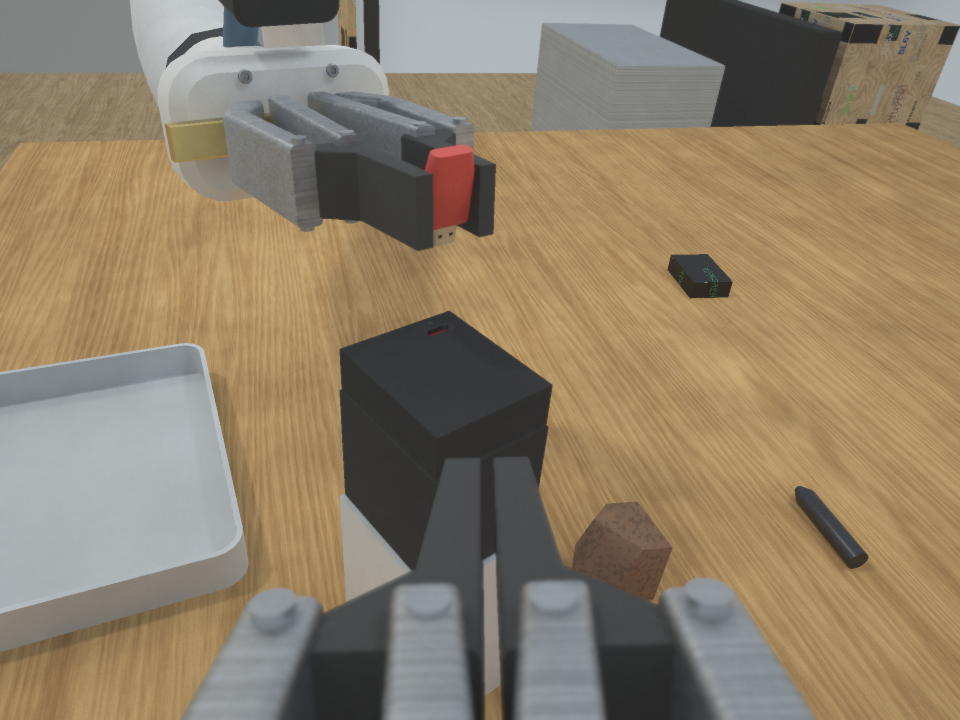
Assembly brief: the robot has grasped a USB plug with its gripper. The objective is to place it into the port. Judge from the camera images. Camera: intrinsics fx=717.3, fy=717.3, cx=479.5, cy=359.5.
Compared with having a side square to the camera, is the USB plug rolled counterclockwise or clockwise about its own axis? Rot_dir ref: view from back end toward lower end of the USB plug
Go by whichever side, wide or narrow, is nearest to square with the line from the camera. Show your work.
Across its lower end, its midline runs from [430, 245] to [453, 240]
Square to the camera, that would run from [428, 241] to [456, 244]
So it's rolled about 35° counterclockwise
=> Counterclockwise
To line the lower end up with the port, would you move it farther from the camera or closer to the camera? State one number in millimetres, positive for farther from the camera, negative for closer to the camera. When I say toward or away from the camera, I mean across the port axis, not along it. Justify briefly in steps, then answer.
Lower end at [442, 243], port at [438, 330]
Gap along the axis ≈ 30.2 mm
Pushed straight in, it lands at [438, 330]
Its miss has a component of 0.0 px farther from the camera
Scale that way ≈ 1.7 px/mm
Offset = 0.0 / 1.7 = 0.0 mm
=> 0.0
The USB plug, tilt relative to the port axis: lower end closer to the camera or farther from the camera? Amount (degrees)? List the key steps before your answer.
Lower end at [442, 243]
20 mm back along its center line: [448, 180]
If it were straight, that would be at [444, 176]
The difference has a component of 2.8 px closer to the camera
At about 1.32 px/mm, that's 2.8 / 1.32 = 2.1 mm
Its back end leans asin(2.1 / 20) = 6° that way, so its lower end points farther from the camera
=> 6° farther
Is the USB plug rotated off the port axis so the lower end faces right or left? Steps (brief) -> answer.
Lower end at [442, 243]
20 mm back along its center line: [448, 180]
If it were straight, that would be at [444, 176]
The difference has a component of 3.9 px right
At about 3.64 px/mm, that's 3.9 / 3.64 = 1.1 mm
Its back end leans asin(1.1 / 20) = 3° that way, so its lower end points left
=> Left
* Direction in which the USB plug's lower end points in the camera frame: [-0.12, 0.75, 0.65]
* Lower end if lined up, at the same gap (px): [442, 243]
